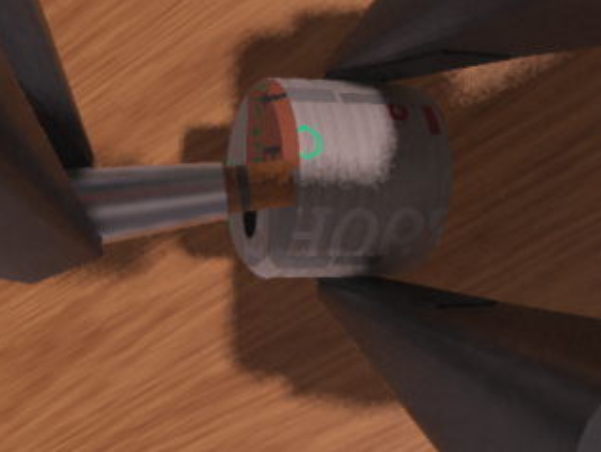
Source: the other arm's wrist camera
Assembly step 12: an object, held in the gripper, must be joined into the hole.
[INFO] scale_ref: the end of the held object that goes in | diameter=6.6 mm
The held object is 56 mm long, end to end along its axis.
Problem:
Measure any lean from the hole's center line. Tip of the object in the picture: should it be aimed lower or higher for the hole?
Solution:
lower
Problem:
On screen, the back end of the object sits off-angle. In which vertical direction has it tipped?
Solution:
Down
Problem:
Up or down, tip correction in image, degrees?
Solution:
Down 7°
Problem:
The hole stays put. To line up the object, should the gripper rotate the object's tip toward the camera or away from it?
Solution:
Rotate the tip 15° away from the camera.
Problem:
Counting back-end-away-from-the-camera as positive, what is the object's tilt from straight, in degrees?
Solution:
15 degrees
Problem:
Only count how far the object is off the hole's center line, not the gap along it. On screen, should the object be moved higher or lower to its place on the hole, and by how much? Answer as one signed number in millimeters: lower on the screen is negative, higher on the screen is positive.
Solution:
-5 mm
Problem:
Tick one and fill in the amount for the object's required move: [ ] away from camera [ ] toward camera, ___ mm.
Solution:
Away from camera, 21 mm
